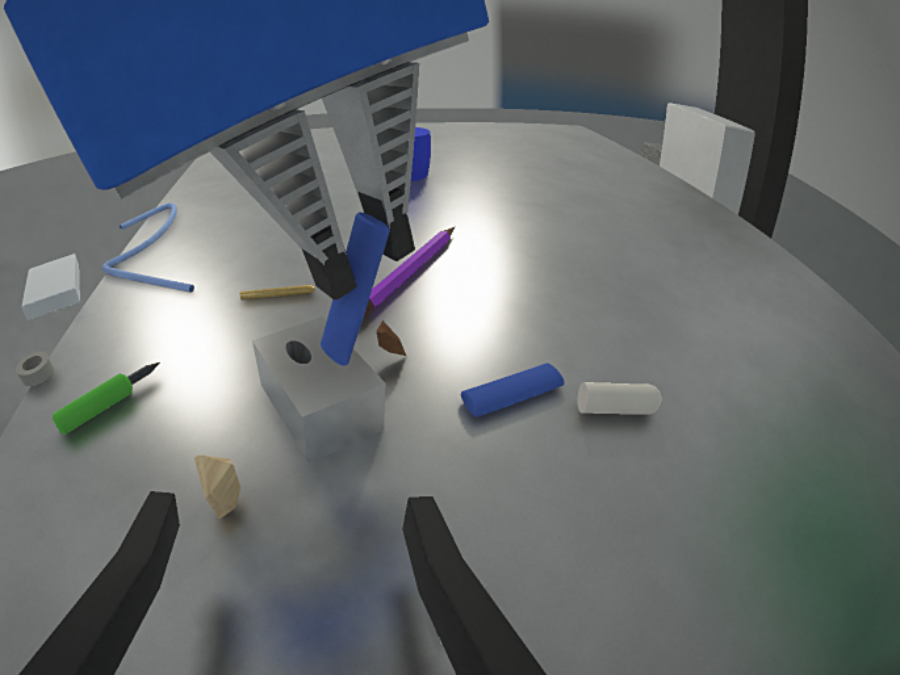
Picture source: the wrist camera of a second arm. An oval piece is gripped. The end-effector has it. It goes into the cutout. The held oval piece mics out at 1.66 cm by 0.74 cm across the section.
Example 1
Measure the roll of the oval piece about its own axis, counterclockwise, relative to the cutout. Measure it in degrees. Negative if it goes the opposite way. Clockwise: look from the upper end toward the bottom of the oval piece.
+4

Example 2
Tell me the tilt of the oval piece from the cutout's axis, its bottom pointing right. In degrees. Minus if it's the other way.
-18

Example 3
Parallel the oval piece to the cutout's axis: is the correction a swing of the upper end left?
yes

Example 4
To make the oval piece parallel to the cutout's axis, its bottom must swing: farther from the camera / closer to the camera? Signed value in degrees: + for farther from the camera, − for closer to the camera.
+6

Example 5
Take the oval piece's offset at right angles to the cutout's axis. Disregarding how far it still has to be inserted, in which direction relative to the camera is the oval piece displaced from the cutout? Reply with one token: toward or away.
toward

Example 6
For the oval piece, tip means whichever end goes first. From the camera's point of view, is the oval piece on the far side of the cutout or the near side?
The near side
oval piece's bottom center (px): [333, 354]
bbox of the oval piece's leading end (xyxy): [321, 344, 345, 365]
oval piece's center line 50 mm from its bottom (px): [370, 228]
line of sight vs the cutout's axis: 52°
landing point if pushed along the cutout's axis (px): [336, 392]
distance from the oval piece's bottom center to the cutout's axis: 31.6 mm
